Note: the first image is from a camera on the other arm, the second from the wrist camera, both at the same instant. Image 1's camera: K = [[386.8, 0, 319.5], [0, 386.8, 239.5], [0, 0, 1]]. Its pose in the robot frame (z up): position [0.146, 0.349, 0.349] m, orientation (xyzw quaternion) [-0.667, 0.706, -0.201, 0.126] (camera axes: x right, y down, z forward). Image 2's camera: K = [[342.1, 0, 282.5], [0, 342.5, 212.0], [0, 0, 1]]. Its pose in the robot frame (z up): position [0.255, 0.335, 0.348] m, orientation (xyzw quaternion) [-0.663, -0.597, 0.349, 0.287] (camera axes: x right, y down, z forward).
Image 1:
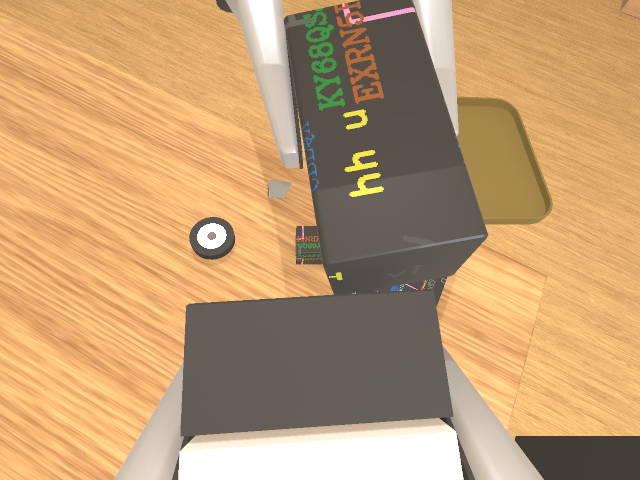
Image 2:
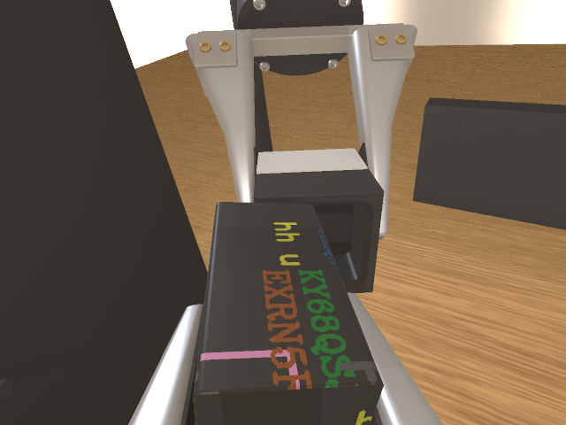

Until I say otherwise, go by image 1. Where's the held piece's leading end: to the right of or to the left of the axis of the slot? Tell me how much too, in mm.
Right, 18.8 mm

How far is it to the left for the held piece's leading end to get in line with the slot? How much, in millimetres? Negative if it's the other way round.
18.8

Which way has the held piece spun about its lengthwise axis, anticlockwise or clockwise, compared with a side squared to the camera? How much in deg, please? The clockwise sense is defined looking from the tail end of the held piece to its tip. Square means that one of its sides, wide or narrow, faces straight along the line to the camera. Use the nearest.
Anticlockwise, 8 degrees

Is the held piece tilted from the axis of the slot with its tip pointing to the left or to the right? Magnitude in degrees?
Right, 5 degrees

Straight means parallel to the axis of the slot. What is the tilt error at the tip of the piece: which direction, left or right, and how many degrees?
Right, 5°

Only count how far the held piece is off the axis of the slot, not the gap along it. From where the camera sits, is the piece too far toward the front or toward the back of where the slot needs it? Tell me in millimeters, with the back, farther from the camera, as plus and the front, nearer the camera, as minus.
-5.5 mm

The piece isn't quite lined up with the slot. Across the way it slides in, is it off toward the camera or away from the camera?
toward

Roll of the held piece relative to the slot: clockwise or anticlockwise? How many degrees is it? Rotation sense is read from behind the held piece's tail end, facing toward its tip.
Clockwise, 7 degrees

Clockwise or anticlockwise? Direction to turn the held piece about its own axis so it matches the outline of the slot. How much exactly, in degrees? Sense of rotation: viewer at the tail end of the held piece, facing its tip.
Anticlockwise, 7 degrees

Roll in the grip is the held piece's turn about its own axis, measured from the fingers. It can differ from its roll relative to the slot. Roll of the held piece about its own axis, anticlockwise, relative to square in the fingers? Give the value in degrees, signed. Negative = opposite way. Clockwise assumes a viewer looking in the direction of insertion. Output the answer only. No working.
-7

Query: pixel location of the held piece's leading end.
x=398, y=271

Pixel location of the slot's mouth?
x=311, y=312

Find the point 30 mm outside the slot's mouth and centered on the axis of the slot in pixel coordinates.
x=304, y=186

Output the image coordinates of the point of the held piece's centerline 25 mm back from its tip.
x=374, y=165

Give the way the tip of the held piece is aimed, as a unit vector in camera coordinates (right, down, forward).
[0.15, 0.93, -0.34]

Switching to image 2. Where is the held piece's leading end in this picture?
x=263, y=242

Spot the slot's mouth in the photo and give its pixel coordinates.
x=318, y=249

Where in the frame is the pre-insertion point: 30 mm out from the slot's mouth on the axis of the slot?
x=331, y=314

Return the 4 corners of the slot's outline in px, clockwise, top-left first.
x=269, y=210, x=368, y=205, x=361, y=283, x=274, y=287

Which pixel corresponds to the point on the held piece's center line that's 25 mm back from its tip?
x=269, y=299

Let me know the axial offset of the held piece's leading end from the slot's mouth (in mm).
6.2 mm

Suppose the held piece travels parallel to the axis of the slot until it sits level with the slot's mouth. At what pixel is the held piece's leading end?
x=263, y=232

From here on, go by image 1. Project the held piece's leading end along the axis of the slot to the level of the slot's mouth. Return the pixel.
x=402, y=301

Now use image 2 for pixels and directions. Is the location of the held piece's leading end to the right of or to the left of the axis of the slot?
Left
